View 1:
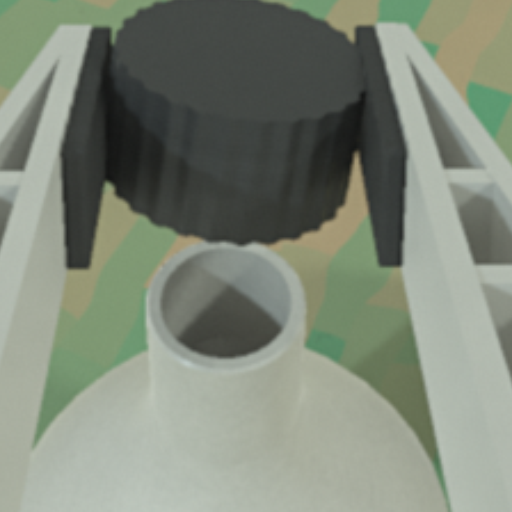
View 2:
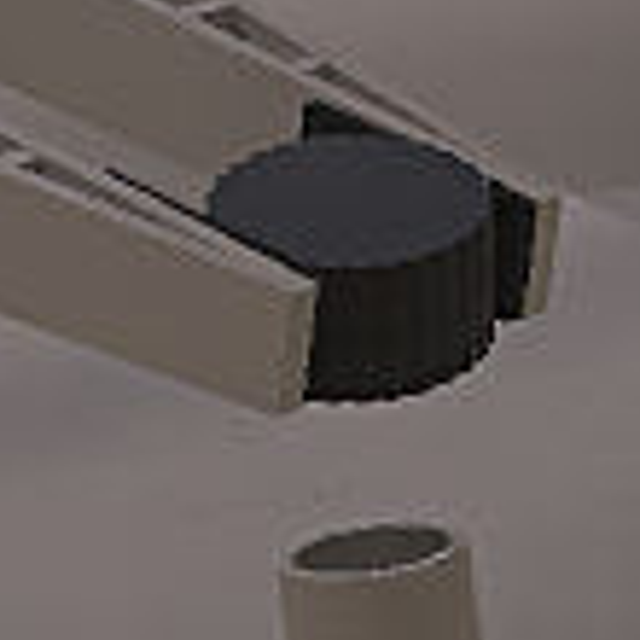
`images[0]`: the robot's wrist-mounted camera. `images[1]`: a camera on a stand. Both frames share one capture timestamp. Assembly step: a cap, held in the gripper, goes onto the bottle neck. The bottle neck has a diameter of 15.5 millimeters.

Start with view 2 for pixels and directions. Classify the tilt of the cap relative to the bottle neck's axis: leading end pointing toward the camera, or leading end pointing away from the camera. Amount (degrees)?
away, 16°
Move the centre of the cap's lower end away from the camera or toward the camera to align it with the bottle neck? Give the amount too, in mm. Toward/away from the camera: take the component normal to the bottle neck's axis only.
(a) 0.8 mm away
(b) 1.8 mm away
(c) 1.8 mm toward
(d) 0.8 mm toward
a
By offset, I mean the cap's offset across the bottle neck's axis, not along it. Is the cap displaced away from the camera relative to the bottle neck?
No
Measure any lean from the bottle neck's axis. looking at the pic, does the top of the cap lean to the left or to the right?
right
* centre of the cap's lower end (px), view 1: [225, 168]
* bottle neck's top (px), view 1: [225, 301]
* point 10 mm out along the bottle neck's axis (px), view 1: [225, 233]
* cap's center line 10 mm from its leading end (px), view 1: [240, 70]
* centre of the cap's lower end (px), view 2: [353, 333]
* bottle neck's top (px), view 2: [372, 549]
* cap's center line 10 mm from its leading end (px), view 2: [350, 219]
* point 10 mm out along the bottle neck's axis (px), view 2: [355, 426]
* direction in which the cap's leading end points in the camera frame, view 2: [0.01, 0.91, 0.42]
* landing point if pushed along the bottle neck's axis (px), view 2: [382, 551]
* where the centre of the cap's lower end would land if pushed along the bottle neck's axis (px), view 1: [226, 291]
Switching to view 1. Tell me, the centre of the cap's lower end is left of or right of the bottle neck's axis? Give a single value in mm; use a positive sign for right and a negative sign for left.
0.1
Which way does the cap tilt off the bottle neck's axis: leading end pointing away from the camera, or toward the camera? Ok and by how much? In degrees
toward, 15°
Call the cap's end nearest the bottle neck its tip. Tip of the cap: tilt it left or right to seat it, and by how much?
Right by 8°
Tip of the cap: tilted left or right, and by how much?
Left by 8°
